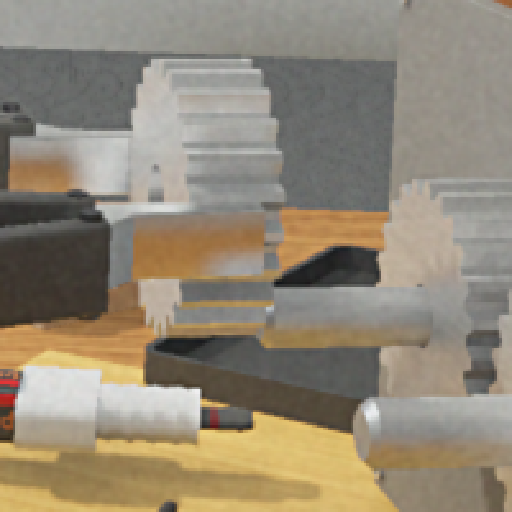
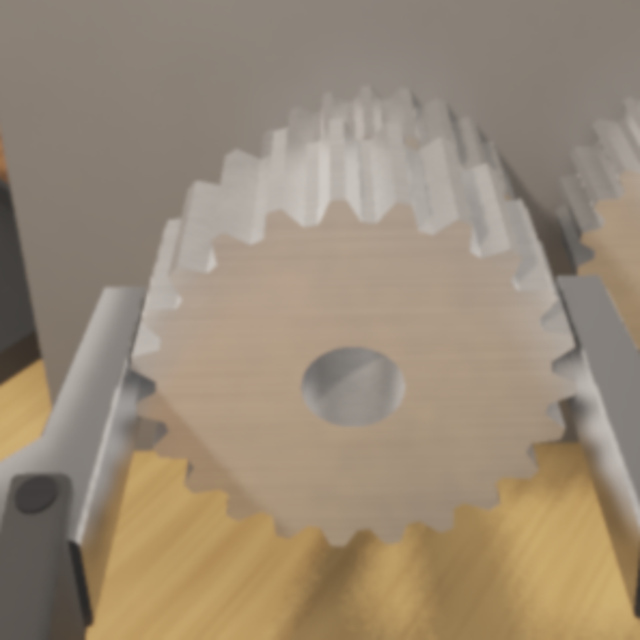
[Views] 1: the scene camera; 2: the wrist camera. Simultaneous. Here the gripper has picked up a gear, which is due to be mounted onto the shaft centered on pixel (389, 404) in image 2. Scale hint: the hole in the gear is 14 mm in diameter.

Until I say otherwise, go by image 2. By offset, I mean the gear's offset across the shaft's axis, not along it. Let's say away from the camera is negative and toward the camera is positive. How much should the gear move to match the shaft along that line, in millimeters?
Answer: -25.8 mm
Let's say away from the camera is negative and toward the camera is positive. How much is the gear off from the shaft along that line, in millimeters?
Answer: +25.8 mm
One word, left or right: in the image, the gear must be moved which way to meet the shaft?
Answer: right
